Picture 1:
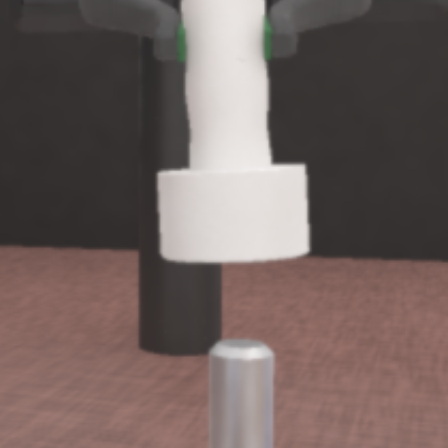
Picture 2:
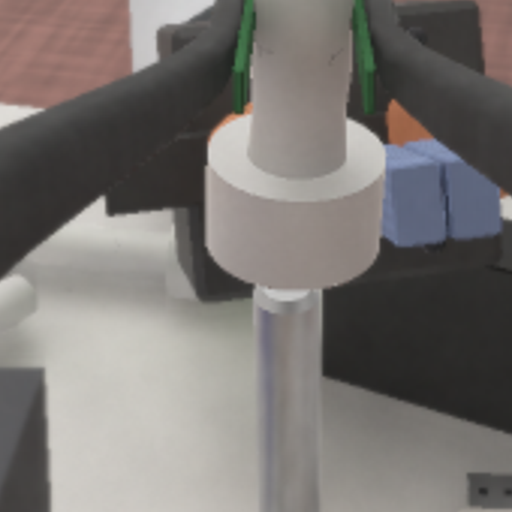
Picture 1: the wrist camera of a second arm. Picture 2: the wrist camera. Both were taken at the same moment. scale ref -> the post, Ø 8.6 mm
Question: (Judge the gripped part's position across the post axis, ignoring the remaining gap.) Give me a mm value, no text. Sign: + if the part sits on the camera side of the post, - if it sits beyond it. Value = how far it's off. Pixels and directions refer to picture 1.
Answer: -7
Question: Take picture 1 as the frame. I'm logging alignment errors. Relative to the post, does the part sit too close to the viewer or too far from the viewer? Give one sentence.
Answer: It sits too far from the viewer.
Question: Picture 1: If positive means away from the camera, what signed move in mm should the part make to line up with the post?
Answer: -7 mm
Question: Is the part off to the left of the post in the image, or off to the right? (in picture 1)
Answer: It's off to the left.
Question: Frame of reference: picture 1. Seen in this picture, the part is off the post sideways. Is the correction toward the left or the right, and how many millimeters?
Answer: Toward the right, 1 mm
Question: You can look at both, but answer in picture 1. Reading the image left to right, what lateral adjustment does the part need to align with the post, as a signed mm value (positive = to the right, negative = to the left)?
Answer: +1 mm
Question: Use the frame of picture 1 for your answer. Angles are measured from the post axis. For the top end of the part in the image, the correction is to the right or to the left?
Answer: right
